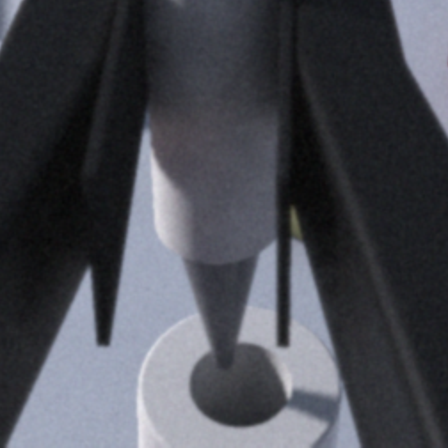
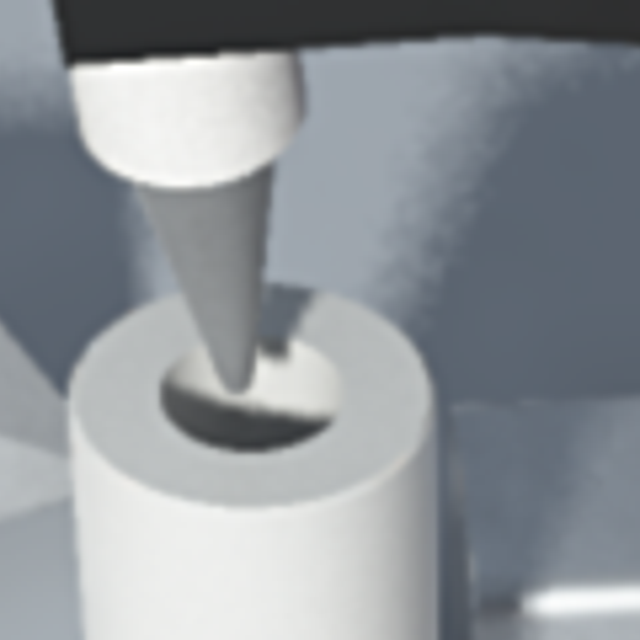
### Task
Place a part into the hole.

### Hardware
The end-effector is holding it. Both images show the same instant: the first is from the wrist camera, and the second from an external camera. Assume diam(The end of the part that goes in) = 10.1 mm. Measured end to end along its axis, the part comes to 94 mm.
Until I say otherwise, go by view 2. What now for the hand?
Tilt the part's top 5° right and 3° to the far side, pivoting on its bottom. Move the part 0.9 mm right and 2.1 mm to the far side. Then guide it straight in.
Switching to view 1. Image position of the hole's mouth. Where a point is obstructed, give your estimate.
(240, 383)
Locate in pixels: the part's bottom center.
(223, 362)
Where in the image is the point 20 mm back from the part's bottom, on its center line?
(219, 229)
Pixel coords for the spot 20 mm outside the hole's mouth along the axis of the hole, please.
(245, 264)
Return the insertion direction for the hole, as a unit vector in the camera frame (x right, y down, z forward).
[-0.05, 0.82, 0.57]
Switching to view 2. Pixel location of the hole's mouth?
(251, 393)
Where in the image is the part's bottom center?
(238, 383)
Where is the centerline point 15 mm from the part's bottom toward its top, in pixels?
(207, 195)
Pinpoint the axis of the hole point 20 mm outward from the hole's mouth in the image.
(241, 129)
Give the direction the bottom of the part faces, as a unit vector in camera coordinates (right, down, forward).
[0.07, 0.58, 0.82]
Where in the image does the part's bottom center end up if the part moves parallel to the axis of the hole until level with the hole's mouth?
(239, 414)
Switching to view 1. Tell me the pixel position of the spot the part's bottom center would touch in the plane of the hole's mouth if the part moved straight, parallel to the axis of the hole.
(223, 376)
